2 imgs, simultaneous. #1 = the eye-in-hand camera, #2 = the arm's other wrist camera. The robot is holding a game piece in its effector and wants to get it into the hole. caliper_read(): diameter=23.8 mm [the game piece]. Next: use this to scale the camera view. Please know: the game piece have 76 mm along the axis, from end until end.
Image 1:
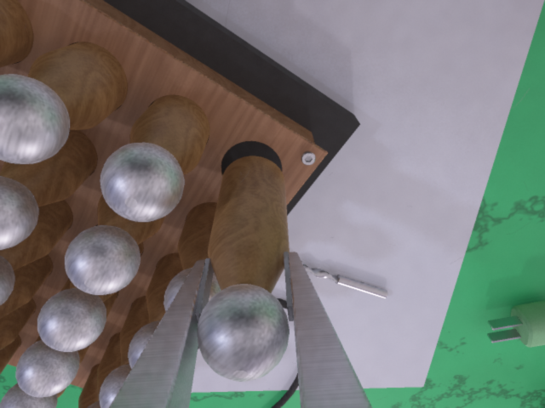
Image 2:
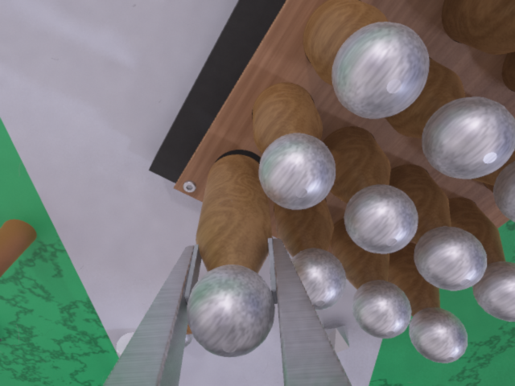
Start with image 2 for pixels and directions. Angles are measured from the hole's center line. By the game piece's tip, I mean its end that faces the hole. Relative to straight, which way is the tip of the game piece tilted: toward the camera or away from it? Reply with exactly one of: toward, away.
away
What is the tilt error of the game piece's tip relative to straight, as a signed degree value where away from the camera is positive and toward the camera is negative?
+4°
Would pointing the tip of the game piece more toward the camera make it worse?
No
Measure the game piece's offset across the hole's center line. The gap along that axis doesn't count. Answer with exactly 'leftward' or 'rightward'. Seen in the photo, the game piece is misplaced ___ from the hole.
leftward
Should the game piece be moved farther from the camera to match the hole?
Yes
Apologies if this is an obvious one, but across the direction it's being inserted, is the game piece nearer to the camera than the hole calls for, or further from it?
nearer
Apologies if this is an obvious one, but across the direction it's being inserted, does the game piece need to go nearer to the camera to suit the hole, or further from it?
further
